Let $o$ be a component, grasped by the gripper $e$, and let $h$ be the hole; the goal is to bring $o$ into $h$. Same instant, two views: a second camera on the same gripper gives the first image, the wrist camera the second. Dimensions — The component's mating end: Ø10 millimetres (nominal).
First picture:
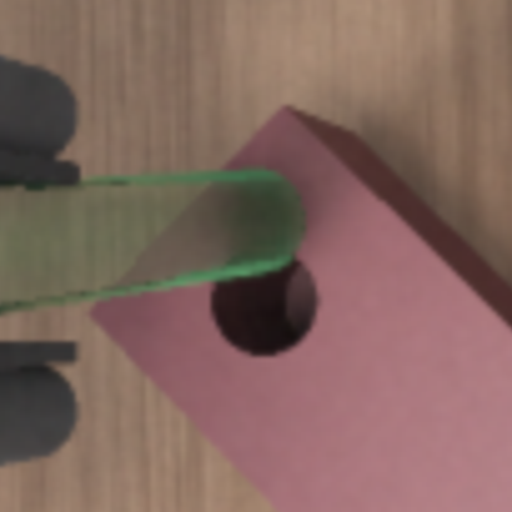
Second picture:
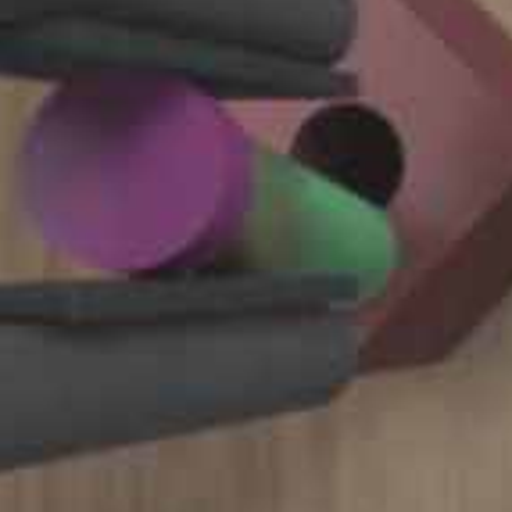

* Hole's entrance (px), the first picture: (264, 301)
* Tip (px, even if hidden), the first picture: (262, 220)
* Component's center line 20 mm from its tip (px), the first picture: (165, 230)
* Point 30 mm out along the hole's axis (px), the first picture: (171, 301)
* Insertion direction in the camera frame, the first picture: [0.18, 0.04, 0.98]
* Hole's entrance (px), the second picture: (346, 163)
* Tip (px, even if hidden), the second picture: (340, 252)
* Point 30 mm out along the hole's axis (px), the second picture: (200, 151)
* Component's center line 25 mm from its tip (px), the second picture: (279, 228)
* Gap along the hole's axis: 1.0 mm
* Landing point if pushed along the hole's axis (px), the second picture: (344, 252)
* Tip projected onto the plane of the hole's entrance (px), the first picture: (265, 220)
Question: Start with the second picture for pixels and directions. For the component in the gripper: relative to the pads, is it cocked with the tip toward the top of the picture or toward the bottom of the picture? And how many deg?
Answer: 5° down
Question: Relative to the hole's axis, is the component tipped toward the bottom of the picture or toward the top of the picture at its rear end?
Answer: Up
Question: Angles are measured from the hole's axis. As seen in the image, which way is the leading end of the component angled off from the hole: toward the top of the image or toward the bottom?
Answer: bottom
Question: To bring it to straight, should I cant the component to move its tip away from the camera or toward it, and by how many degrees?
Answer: Tip toward the camera, 10°
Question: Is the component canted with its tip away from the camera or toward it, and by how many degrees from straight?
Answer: Tip away from the camera, 10°
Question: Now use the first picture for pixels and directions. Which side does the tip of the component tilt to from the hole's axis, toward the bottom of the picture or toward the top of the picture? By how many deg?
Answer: 5° up
